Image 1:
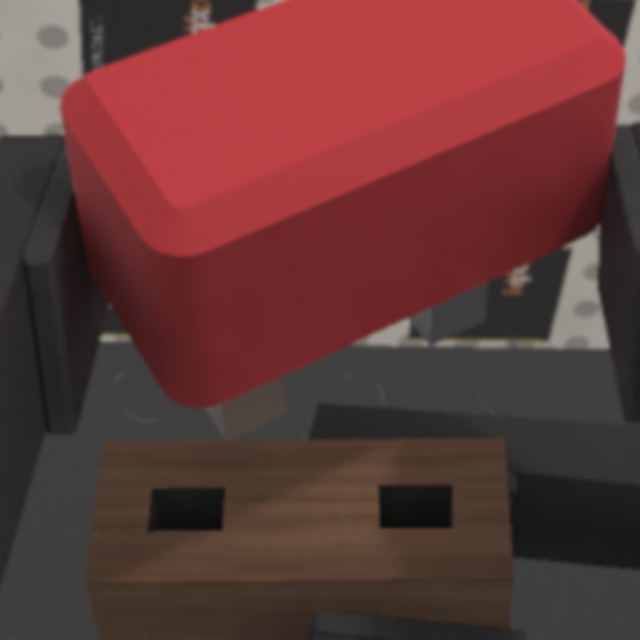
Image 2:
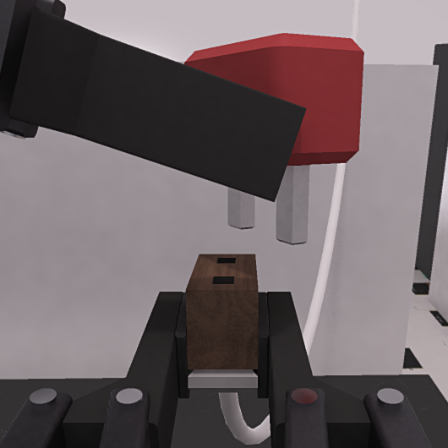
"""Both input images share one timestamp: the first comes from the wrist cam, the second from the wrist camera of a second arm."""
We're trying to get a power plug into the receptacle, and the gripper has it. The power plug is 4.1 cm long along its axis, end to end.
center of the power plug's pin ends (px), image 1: (349, 367)
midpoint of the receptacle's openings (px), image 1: (301, 507)
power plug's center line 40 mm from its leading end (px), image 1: (347, 62)
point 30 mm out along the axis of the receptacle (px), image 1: (285, 311)
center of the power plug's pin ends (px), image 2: (264, 234)
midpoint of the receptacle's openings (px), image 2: (224, 269)
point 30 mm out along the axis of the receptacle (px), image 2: (223, 142)
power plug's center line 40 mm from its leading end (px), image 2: (266, 49)
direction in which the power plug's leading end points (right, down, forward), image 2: [0.00, 0.96, 0.29]
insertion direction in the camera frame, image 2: [0.00, 0.96, 0.27]
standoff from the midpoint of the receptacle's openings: 9.4 mm
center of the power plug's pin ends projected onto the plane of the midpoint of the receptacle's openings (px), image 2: (264, 274)
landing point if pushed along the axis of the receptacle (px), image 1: (351, 425)

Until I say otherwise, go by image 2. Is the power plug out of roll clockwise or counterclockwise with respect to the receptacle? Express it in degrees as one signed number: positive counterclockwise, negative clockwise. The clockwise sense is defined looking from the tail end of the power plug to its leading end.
30

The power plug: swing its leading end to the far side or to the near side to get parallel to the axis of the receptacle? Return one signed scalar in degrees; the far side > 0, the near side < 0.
-1

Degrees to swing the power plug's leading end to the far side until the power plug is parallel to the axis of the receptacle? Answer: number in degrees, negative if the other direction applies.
-1

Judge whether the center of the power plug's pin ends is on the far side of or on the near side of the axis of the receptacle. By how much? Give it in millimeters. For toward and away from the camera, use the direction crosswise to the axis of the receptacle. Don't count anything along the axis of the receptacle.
near side, 4.8 mm

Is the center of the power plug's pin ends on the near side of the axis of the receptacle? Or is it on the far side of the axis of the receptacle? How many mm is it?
near side, 4.8 mm

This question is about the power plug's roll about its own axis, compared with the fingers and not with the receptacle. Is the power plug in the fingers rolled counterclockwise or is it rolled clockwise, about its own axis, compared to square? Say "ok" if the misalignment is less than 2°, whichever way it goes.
counterclockwise

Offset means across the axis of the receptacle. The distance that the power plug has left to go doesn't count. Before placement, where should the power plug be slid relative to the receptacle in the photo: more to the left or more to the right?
It should be slid more to the left.

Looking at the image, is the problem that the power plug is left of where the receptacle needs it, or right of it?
It's right of it.

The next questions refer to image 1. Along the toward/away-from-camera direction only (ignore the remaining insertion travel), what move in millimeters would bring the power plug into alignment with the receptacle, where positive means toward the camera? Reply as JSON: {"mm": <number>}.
{"mm": 9.1}

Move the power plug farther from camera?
No
